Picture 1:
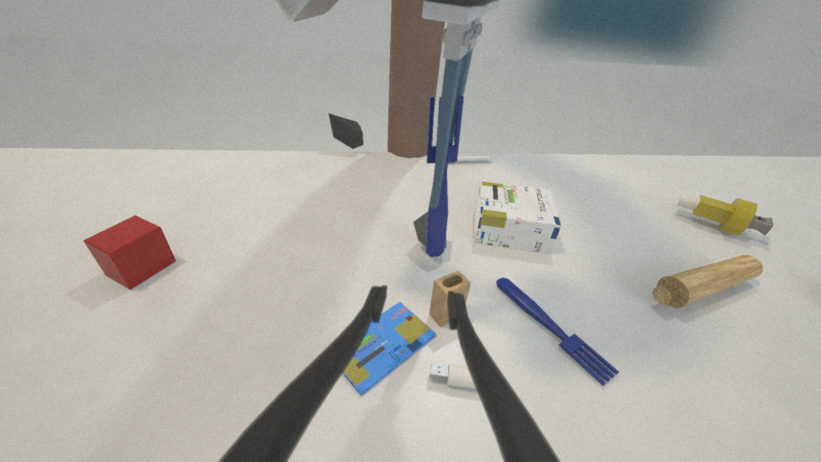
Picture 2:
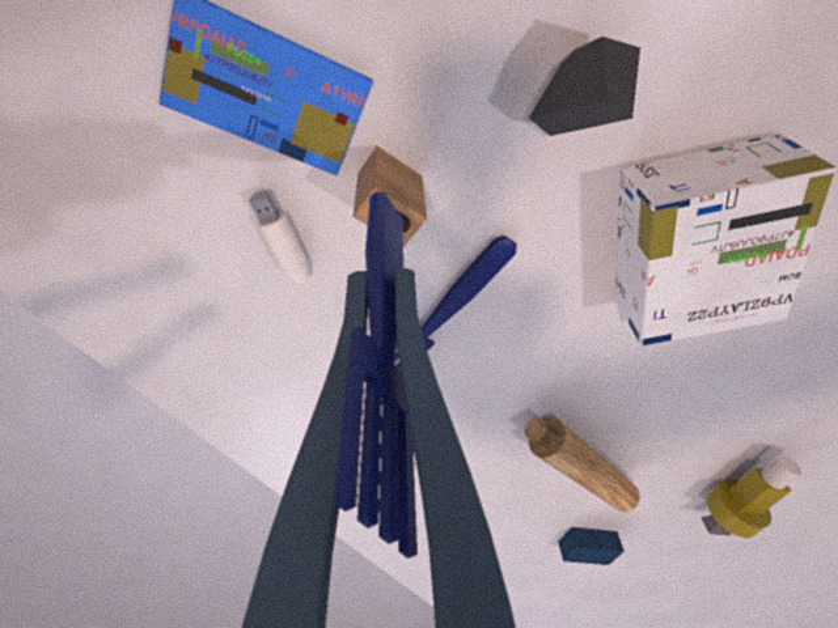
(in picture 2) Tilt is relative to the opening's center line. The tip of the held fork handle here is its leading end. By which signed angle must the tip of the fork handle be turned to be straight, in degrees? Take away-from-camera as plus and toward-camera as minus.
-3°

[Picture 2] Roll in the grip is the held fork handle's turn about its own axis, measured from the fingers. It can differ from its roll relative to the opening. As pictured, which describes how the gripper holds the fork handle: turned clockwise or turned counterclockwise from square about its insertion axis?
It's held turned counterclockwise from square.

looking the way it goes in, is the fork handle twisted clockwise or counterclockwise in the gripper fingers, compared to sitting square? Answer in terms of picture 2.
counterclockwise

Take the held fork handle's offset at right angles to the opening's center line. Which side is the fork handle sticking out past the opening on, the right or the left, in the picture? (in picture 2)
left

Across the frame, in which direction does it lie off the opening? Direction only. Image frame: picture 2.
left

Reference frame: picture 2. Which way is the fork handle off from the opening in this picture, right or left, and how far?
Left, 1 mm

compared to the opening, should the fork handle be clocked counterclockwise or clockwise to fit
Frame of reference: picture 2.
counterclockwise

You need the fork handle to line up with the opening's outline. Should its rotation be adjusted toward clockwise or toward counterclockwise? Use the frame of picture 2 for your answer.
It should be adjusted toward counterclockwise.

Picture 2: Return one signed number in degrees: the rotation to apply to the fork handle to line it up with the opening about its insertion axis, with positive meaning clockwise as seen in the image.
-22

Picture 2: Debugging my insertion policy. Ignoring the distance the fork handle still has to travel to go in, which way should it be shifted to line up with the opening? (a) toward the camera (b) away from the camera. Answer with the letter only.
b
